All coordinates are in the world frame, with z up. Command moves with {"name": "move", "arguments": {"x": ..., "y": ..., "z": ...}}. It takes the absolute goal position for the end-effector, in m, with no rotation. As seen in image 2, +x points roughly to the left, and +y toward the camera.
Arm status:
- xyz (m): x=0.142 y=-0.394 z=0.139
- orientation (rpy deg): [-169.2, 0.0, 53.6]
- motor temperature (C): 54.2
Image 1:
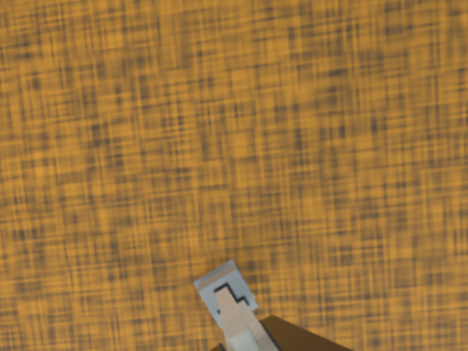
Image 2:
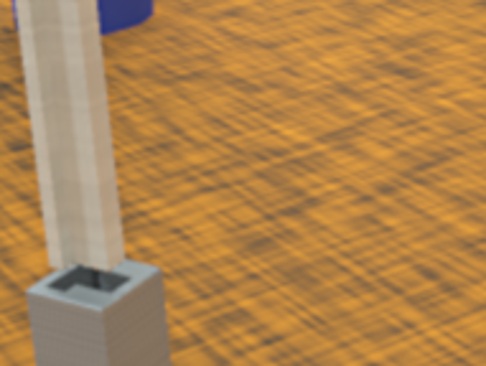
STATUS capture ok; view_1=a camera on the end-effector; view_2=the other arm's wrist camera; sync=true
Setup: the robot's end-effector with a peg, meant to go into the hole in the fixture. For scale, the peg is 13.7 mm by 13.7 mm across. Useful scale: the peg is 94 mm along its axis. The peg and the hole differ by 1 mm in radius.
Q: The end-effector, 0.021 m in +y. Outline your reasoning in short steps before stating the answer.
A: Now at x=0.142 y=-0.394 z=0.139
Move by x=0.000 y=0.021 z=0.000
x: 0.142 + 0.000 = 0.142
y: -0.394 + 0.021 = -0.373
z: 0.139 + 0.000 = 0.139
Answer: {"name": "move", "arguments": {"x": 0.142, "y": -0.373, "z": 0.139}}
